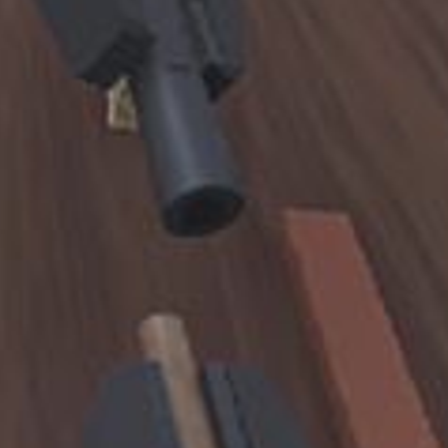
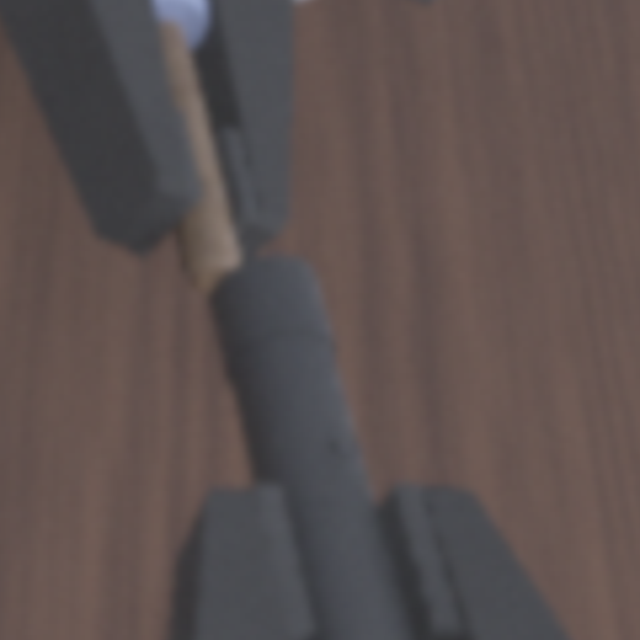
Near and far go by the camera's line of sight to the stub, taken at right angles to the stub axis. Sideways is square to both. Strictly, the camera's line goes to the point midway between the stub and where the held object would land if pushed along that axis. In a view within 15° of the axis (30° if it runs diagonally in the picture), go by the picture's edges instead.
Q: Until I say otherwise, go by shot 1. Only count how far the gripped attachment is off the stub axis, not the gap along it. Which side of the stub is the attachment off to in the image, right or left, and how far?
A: Right, 7.9 mm
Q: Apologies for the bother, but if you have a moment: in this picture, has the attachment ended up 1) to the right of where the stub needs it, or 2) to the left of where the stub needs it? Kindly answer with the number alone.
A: 1
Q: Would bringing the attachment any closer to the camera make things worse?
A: Yes
